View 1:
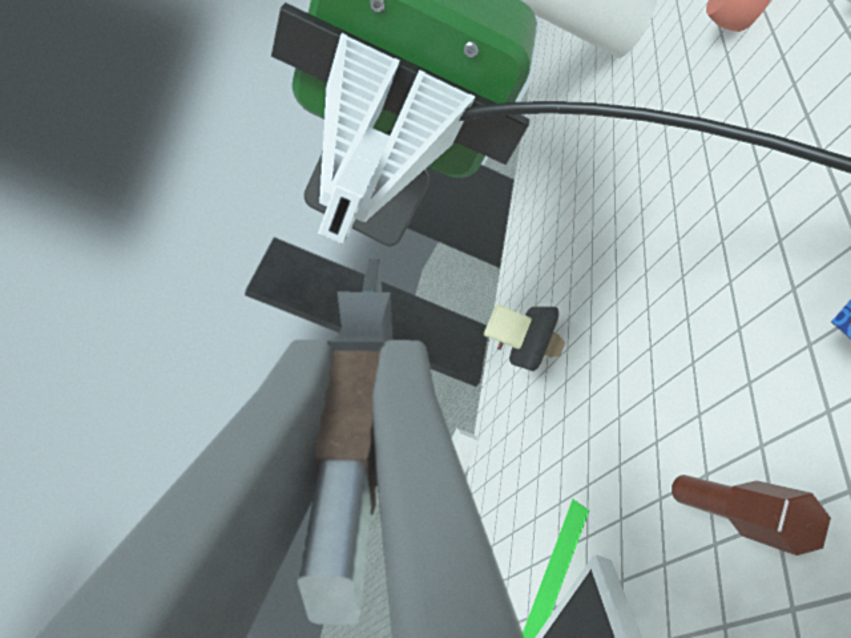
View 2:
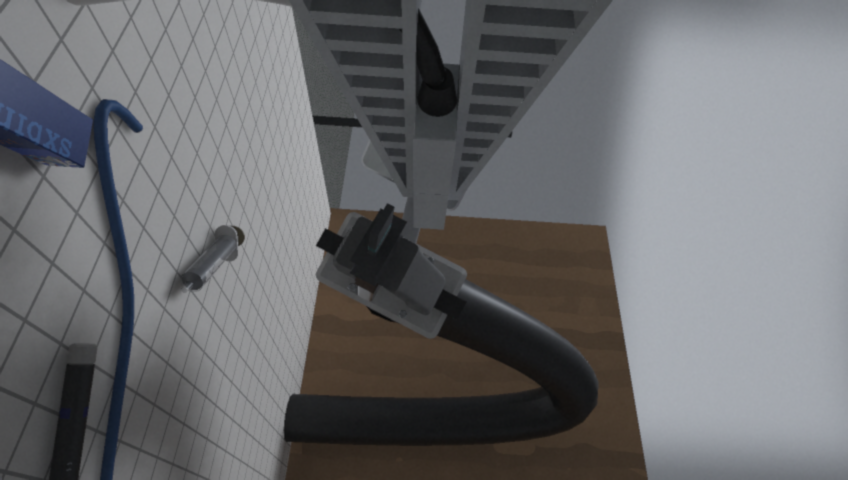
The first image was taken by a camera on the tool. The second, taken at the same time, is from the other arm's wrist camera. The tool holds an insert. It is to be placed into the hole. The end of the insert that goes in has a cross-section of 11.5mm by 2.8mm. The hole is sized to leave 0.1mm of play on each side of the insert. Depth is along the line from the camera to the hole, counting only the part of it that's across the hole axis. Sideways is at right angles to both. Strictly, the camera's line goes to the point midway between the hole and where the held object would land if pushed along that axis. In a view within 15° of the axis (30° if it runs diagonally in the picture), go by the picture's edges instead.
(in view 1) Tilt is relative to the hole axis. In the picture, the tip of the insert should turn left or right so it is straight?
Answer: right
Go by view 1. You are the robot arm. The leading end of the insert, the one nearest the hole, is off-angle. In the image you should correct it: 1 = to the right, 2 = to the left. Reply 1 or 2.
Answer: 1
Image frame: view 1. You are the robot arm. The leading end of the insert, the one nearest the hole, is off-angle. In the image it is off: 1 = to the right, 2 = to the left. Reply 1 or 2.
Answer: 2
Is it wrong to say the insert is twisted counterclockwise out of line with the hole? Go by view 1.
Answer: No
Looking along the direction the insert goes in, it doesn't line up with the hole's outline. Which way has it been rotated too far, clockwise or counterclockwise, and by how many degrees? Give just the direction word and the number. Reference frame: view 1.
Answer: counterclockwise 23
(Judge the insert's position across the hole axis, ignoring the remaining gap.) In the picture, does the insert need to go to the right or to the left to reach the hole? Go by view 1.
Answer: It needs to go to the left.
